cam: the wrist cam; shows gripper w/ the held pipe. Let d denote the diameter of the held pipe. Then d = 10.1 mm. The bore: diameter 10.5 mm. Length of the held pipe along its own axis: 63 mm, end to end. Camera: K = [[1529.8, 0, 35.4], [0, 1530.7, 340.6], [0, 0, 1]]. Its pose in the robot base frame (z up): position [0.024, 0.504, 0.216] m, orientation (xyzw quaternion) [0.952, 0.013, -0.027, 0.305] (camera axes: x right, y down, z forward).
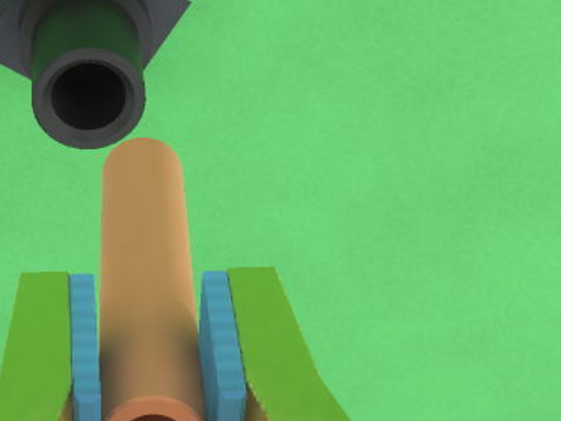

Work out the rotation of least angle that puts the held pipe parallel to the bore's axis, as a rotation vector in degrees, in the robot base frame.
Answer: [9, 3, 0]
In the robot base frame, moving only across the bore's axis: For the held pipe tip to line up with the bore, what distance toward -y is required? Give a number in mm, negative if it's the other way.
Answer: 2.4
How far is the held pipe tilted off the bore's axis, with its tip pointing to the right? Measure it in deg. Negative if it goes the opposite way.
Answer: 2
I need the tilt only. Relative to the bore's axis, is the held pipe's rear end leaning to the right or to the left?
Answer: left
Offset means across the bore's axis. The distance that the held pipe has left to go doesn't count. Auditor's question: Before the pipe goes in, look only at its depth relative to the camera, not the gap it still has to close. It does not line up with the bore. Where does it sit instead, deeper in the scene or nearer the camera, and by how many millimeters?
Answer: Nearer the camera, 1.7 mm
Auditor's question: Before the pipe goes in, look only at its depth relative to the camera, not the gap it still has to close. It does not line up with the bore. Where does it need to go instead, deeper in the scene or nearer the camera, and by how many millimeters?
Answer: Deeper in the scene, 1.7 mm
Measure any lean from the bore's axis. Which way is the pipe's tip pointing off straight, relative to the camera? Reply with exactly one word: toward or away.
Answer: away
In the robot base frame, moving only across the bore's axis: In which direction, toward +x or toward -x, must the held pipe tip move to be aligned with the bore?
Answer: -x
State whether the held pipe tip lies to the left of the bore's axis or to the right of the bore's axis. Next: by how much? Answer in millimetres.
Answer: right, 6.2 mm
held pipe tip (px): [142, 174]
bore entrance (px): [88, 101]
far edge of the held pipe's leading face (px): [144, 211]
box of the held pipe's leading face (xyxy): [102, 137, 182, 211]
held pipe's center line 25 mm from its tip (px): [145, 261]
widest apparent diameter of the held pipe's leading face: 80 px
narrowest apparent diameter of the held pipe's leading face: 74 px
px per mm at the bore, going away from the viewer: 6.4
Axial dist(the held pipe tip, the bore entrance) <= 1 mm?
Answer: no
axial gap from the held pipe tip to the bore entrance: 23.3 mm
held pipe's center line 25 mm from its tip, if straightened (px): [155, 291]
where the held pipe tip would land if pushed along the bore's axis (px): [132, 85]
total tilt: 9°
